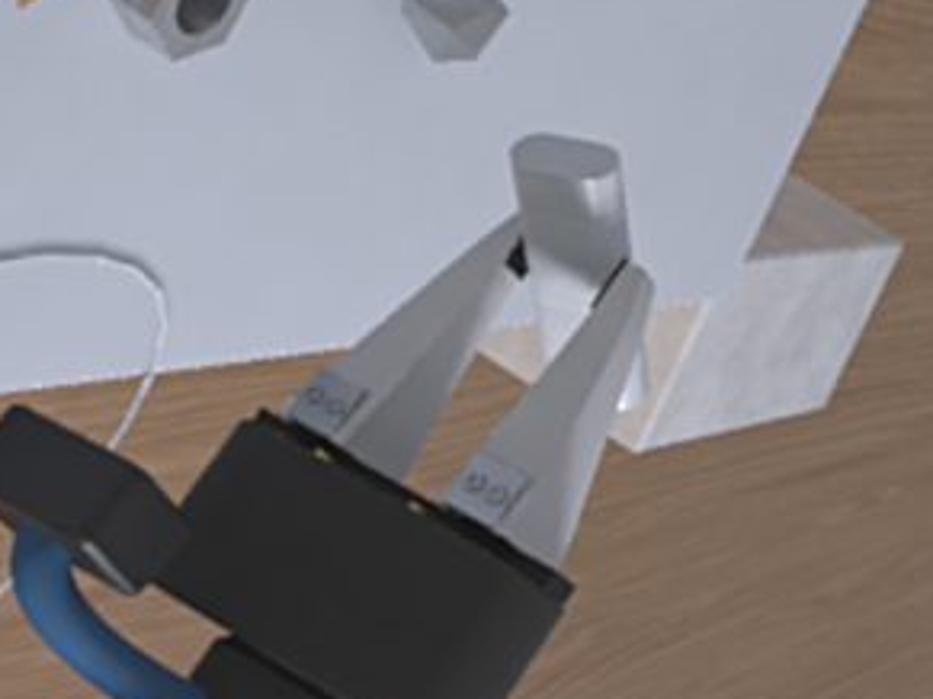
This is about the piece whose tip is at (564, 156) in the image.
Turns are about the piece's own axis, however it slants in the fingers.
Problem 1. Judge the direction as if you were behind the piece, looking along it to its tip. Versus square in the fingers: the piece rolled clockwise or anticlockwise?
Clockwise
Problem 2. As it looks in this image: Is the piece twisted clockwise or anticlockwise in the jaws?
Anticlockwise
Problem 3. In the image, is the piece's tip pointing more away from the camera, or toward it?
Toward
